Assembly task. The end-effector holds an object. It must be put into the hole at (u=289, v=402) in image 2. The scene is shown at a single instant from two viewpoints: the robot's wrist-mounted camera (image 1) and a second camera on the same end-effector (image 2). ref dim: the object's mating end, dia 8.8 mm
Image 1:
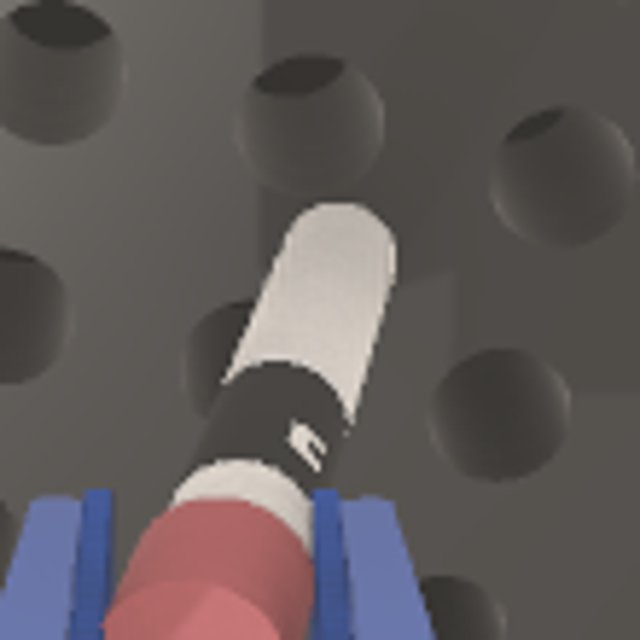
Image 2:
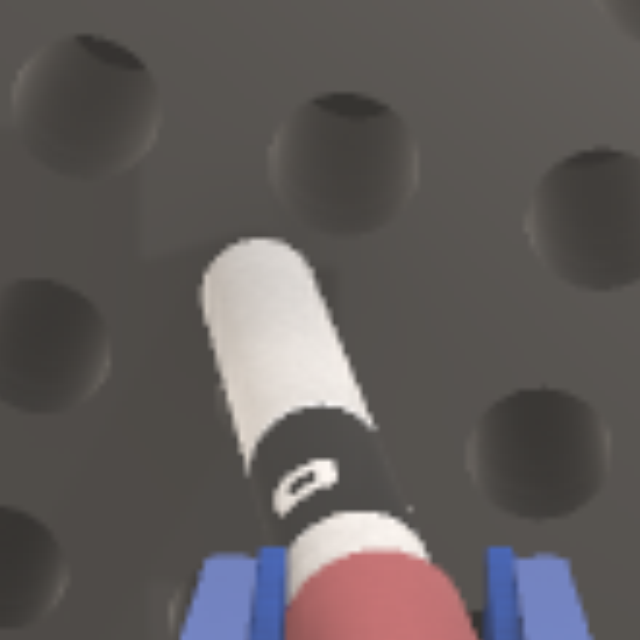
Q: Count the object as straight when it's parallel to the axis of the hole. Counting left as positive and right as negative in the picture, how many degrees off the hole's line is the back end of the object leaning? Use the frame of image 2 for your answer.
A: -10°

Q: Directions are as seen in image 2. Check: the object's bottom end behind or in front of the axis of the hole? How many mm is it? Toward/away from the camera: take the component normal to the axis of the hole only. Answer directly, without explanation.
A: 9.3 mm in front

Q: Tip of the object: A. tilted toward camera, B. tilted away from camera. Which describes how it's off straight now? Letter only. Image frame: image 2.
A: B

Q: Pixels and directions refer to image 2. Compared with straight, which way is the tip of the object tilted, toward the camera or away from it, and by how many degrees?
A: Away from the camera, 3°
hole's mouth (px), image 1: (310, 127)
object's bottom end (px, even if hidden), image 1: (340, 252)
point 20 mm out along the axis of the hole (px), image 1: (326, 203)
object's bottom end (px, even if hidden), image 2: (256, 288)
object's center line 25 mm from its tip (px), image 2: (298, 411)
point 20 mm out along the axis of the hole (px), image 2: (274, 511)
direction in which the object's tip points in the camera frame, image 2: [-0.15, -0.20, 0.97]
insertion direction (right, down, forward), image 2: [0.04, -0.21, 0.98]
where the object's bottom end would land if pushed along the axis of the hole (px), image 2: (257, 284)
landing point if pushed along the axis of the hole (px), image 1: (340, 249)
